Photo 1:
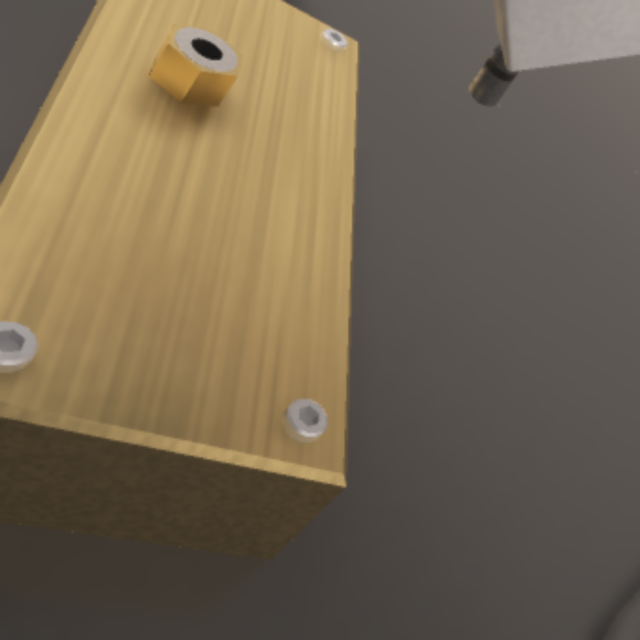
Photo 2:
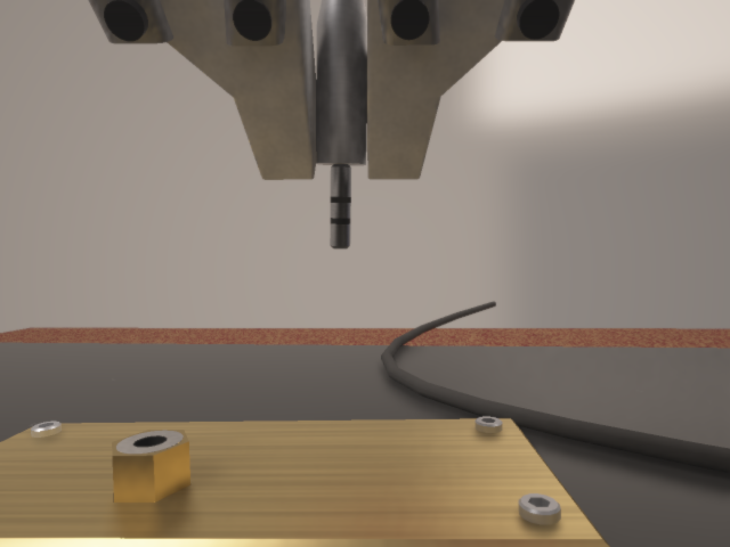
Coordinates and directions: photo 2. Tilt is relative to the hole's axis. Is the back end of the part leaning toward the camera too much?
Yes

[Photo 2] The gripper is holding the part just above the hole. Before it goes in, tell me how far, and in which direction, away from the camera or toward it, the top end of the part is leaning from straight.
8 degrees, toward the camera

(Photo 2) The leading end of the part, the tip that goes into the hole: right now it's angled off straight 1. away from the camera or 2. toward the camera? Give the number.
1

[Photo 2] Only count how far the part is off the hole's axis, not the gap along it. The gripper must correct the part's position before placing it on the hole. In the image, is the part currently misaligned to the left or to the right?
To the right

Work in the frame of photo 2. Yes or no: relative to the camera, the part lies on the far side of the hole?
Yes
